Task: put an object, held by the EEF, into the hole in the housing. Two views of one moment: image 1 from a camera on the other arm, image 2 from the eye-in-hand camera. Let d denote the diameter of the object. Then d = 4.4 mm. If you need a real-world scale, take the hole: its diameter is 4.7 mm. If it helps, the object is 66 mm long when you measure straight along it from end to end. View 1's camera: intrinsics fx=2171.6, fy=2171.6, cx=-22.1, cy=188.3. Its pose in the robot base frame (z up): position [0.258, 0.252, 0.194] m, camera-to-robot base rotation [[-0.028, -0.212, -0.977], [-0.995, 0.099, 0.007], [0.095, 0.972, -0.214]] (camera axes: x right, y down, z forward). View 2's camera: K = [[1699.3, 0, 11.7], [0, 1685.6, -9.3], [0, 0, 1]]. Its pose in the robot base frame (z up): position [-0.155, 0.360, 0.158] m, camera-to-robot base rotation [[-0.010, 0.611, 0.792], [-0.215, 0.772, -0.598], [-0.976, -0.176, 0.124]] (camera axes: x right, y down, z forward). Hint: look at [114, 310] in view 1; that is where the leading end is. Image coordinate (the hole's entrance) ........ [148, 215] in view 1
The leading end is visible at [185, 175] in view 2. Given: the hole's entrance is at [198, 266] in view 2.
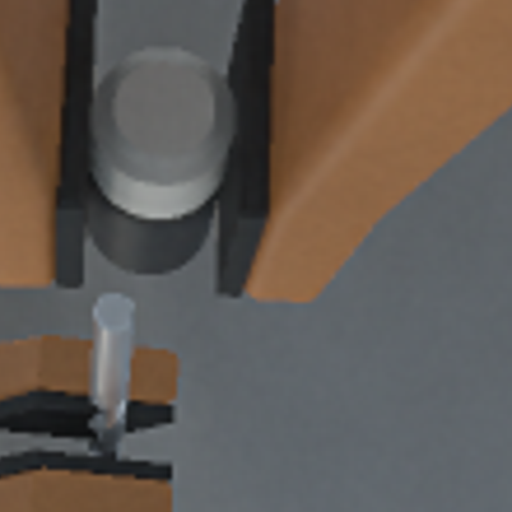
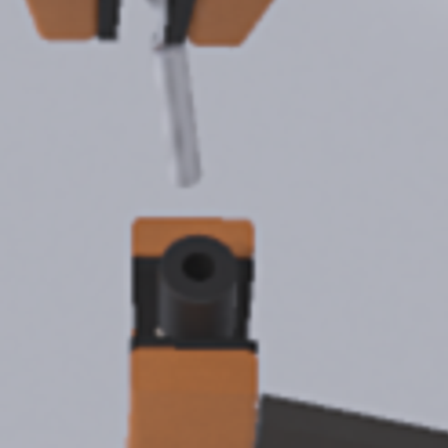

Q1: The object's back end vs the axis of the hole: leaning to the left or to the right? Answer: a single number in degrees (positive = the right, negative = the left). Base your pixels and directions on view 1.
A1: 1
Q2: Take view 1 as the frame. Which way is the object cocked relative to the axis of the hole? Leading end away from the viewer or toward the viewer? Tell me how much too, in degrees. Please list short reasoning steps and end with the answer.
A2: Leading end at [114, 310]
50 mm back along its center line: [105, 436]
If it were straight, that would be at [104, 402]
The difference has a component of 33.8 px toward the viewer
At about 7.87 px/mm, that's 33.8 / 7.87 = 4.3 mm
Its back end leans asin(4.3 / 50) = 5° that way, so its leading end points away from the viewer
So: Away, 5 degrees
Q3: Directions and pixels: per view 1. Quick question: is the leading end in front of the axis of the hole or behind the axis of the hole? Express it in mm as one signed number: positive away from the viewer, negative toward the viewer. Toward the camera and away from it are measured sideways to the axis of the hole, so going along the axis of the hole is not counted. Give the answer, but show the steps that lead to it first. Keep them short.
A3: View 1: leading end at [114, 310], hole at [148, 215]
View 2: leading end at [185, 175], hole at [198, 266]
Let g be the gap along the axis, d the offset away from view 1's camera, and s the offset to the right in view 1
s ≈ -2.1 mm
In view 1 it looks 10.3 mm out along the axis: 0.28 g - 0.96 d - 0.02 s = 10.3
In view 2 it looks 11.7 mm out along the axis: 0.49 g + 0.11 d + 0.87 s = 11.7
Solving: g = 28.2 mm, d = -2.5 mm
So: -2.5
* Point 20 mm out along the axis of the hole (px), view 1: [140, 270]
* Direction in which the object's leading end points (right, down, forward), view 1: [-0.04, -0.37, -0.93]
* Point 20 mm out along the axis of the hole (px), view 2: [202, 194]
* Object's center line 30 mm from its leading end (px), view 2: [166, 38]
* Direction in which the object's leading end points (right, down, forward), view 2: [0.15, 0.63, 0.77]
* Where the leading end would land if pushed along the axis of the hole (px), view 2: [182, 280]
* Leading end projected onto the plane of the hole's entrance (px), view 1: [122, 239]
